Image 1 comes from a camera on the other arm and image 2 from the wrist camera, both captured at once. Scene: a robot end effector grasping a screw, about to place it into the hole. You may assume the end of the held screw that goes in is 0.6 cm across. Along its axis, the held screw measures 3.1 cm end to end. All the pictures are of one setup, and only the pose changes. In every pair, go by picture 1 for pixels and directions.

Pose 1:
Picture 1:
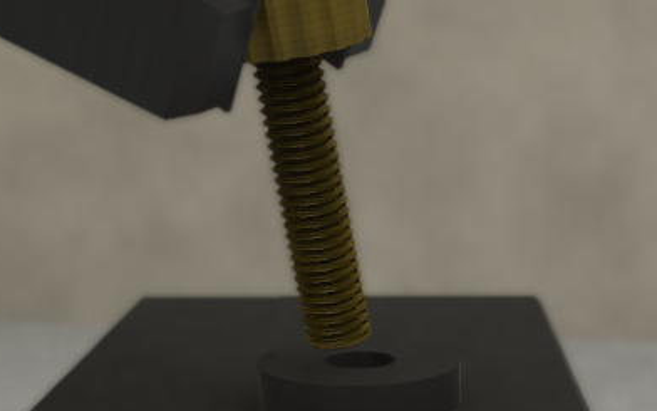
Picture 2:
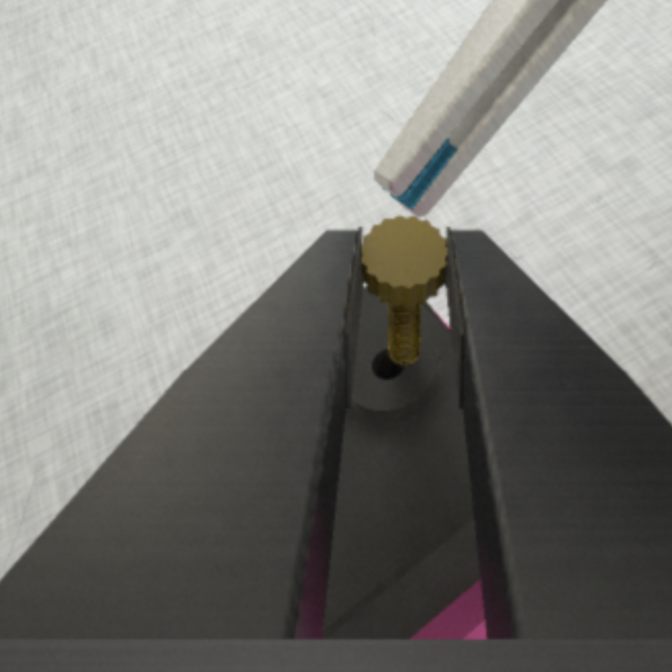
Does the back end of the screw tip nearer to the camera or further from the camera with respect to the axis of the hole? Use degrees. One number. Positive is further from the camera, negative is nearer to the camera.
-8
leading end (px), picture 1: [339, 337]

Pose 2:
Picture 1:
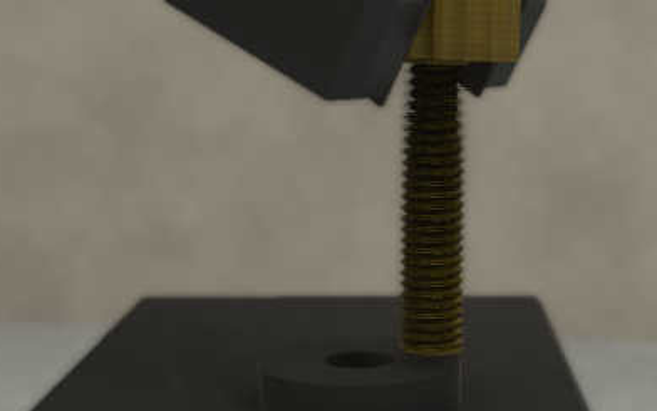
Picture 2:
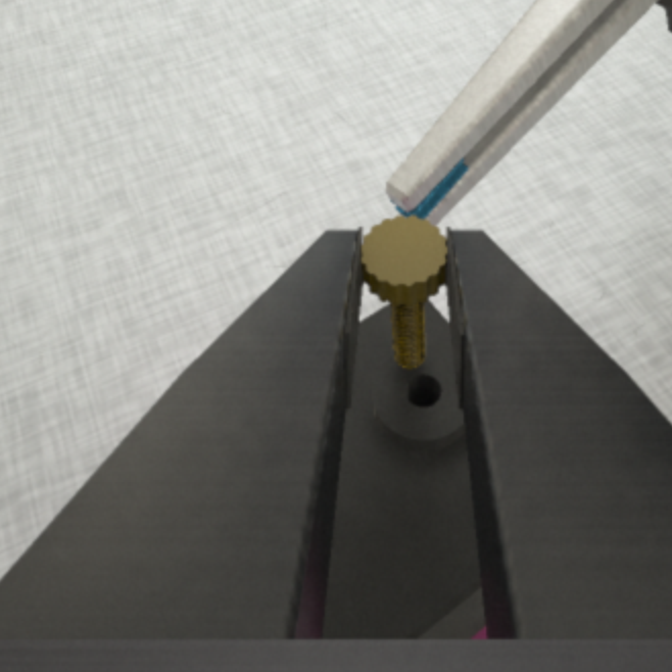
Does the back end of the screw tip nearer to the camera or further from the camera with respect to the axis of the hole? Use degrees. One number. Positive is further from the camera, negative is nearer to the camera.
0
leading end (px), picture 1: [431, 349]

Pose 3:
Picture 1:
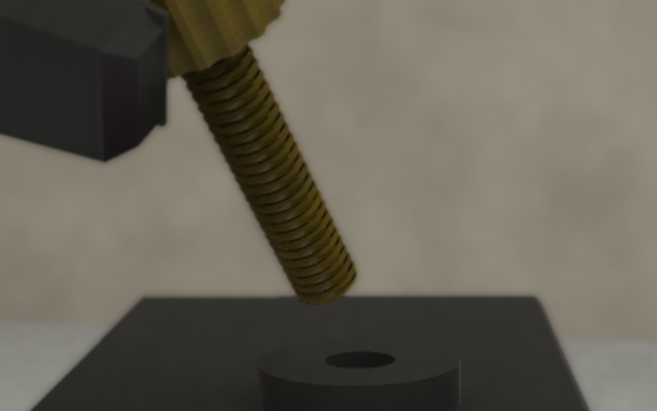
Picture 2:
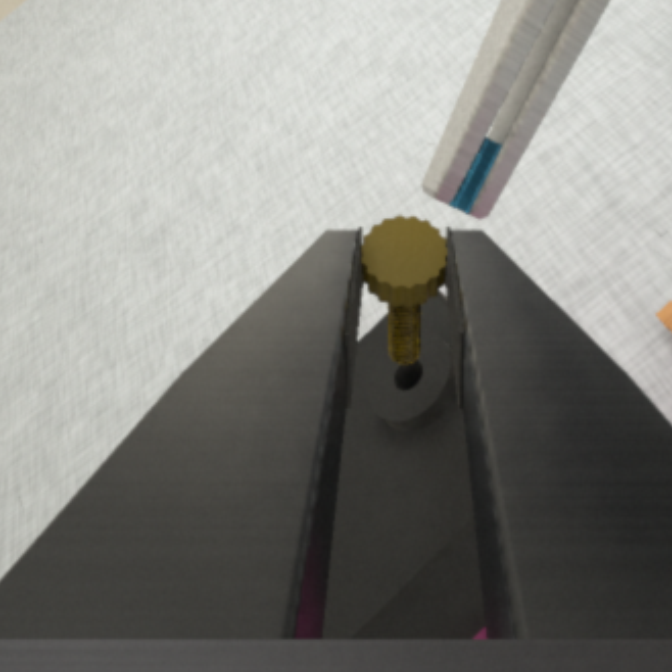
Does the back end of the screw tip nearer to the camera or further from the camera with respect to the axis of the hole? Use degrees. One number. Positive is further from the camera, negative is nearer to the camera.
-26
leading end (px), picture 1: [327, 284]

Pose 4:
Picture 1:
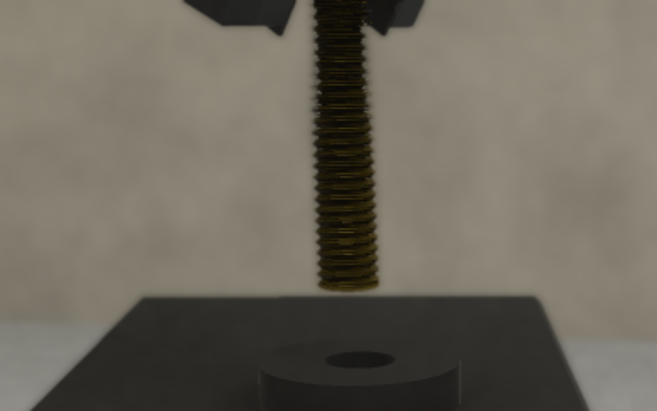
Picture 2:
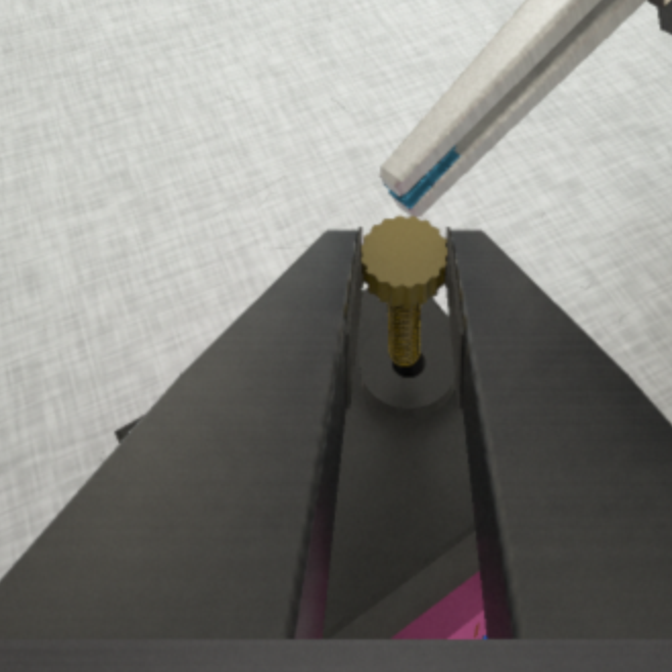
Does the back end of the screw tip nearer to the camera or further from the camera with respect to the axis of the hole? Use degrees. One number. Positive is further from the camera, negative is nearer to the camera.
0
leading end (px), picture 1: [348, 286]
